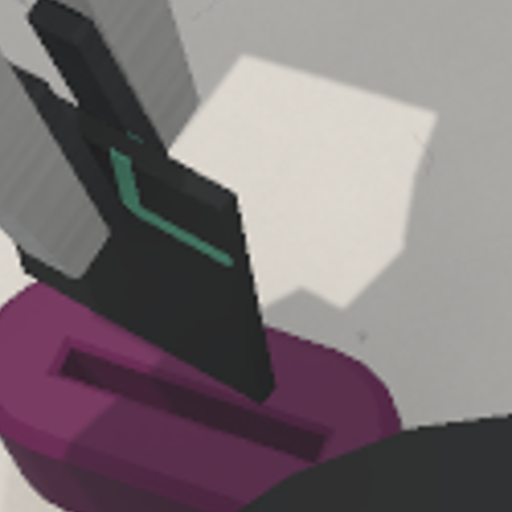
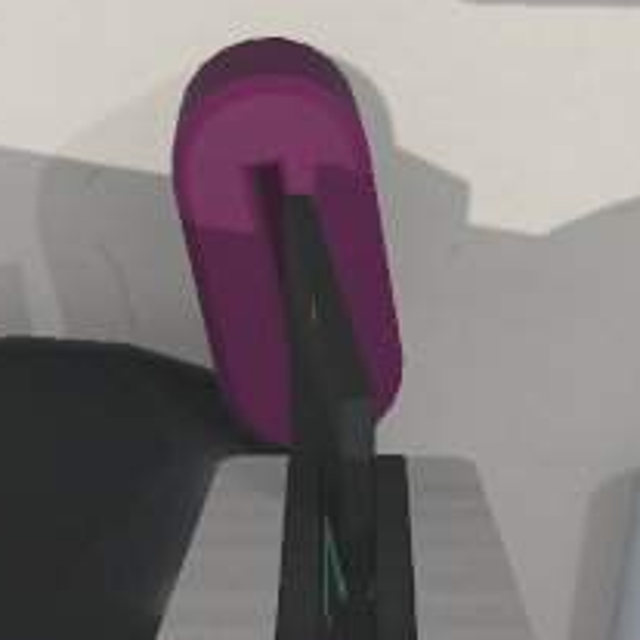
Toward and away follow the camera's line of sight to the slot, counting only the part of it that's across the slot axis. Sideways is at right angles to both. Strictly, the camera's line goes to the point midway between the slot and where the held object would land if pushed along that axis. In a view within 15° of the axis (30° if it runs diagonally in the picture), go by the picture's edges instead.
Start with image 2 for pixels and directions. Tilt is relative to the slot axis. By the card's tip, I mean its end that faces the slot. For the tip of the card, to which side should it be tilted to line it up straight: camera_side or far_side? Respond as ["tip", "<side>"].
["tip", "far_side"]

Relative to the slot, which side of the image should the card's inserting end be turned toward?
Right

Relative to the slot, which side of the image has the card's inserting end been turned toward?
Left

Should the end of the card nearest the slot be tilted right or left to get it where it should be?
right

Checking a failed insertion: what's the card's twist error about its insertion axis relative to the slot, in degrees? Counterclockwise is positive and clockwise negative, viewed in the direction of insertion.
-9.0°

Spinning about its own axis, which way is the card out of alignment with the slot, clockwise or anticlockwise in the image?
It's out clockwise.

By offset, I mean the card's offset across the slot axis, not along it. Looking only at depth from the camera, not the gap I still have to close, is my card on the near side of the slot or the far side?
It's on the near side.

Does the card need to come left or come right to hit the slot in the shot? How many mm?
Left, 0.8 mm

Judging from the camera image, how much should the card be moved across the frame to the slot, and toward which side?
0.8 mm toward the left

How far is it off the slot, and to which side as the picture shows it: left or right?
0.8 mm to the right
